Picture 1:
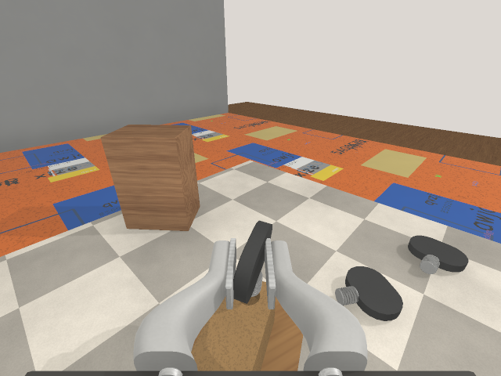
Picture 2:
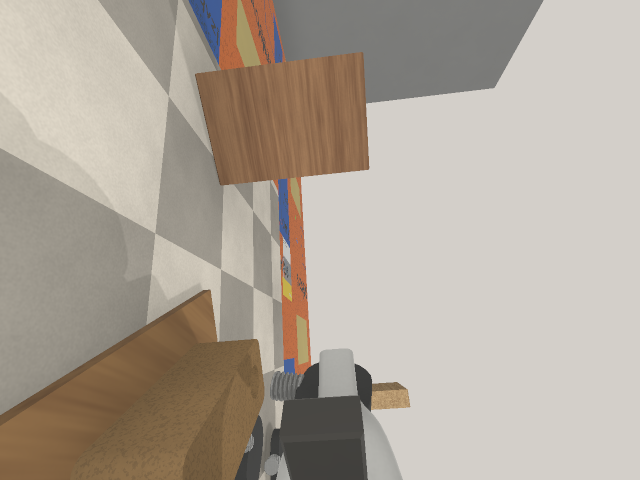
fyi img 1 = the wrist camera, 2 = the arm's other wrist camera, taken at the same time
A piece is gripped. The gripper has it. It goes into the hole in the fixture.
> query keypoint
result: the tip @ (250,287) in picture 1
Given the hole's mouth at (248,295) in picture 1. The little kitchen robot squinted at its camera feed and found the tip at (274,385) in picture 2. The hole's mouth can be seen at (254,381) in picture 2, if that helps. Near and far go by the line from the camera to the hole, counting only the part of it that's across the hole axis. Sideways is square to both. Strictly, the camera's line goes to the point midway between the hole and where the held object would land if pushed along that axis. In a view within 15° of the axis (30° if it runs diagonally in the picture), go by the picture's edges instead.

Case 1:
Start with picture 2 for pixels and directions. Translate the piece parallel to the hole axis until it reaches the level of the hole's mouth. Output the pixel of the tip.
(254,386)
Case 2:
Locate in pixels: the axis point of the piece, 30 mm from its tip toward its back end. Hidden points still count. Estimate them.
(357,395)
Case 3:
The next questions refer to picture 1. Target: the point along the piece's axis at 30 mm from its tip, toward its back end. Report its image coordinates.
(255,247)
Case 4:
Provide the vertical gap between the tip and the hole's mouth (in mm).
7.2 mm
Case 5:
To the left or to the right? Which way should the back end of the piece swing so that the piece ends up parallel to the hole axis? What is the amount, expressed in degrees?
left, 3°
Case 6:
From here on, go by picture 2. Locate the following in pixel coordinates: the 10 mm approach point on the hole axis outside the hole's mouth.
(281,379)
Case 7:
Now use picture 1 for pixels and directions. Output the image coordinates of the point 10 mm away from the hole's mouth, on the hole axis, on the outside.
(248,281)
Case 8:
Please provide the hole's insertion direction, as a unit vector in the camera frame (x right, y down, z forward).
[0.00, 0.89, 0.46]
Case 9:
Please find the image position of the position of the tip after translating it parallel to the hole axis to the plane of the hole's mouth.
(250,297)
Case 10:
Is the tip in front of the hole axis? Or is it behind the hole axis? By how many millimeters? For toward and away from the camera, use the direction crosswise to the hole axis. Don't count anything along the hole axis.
in front, 1.3 mm
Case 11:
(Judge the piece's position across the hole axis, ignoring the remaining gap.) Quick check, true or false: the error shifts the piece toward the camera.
True
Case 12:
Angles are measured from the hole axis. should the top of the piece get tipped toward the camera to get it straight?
no
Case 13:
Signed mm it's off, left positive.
-1.0 mm
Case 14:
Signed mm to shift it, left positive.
1.0 mm
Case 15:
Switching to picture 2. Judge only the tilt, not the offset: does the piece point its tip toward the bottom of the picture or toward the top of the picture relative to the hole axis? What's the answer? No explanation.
up
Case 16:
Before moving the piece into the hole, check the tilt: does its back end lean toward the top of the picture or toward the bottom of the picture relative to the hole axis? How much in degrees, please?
down, 10°
